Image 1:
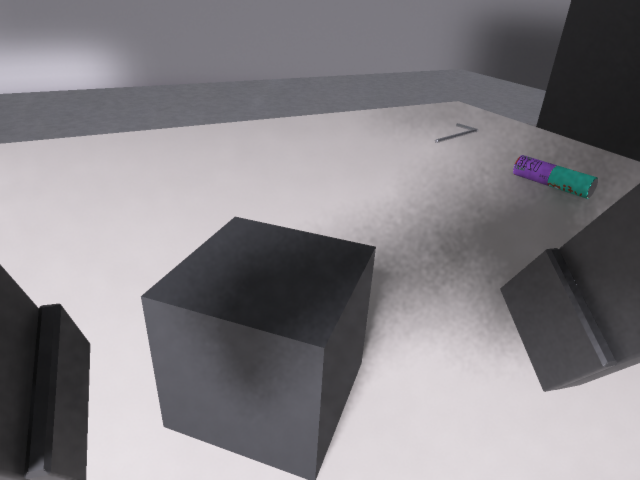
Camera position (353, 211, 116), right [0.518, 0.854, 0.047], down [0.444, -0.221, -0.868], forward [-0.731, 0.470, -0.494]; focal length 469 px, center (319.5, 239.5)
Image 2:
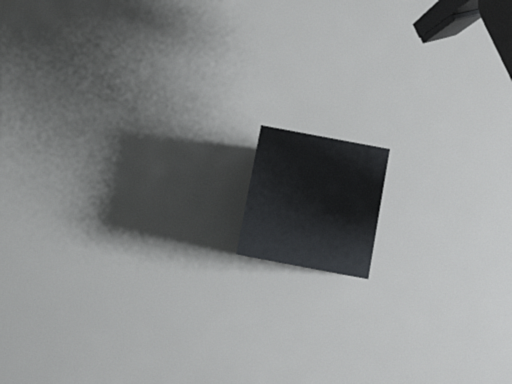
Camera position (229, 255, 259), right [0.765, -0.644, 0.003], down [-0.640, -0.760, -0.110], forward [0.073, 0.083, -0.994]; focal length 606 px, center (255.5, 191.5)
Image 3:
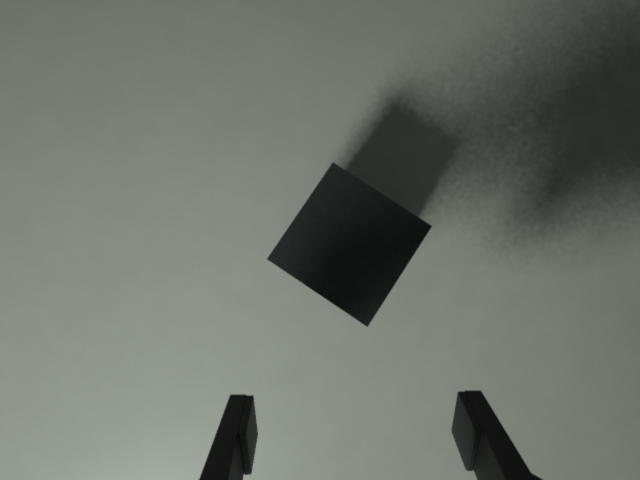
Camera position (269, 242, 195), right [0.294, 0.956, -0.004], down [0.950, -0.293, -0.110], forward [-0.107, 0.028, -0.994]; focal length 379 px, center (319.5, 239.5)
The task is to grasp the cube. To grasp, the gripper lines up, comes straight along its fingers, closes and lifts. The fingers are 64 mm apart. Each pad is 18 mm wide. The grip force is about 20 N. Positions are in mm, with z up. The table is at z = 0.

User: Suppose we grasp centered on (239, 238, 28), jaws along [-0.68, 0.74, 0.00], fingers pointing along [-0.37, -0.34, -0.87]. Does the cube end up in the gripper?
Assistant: Yes
